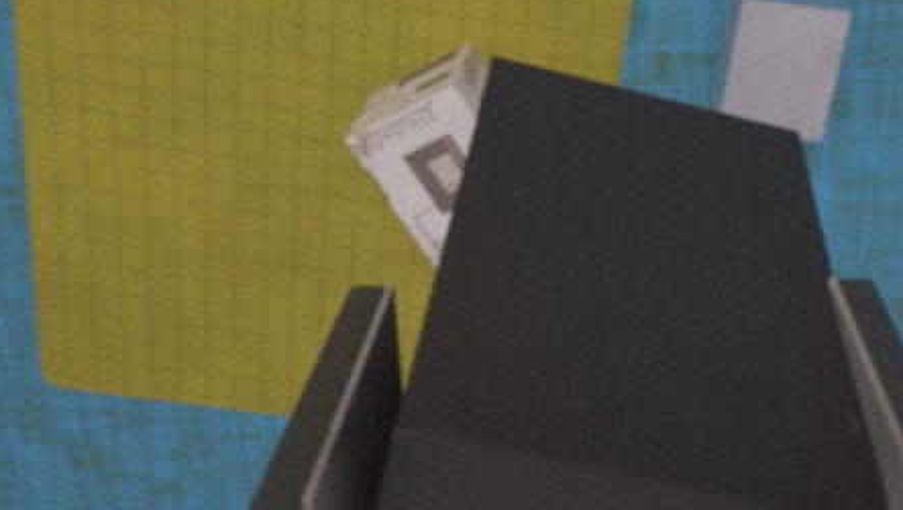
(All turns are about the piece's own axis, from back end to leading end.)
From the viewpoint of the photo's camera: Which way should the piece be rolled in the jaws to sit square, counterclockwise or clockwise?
counterclockwise

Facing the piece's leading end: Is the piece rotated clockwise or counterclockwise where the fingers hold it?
counterclockwise

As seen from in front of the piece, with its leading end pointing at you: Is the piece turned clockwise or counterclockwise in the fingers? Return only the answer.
counterclockwise

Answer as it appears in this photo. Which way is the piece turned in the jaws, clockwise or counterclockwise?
clockwise
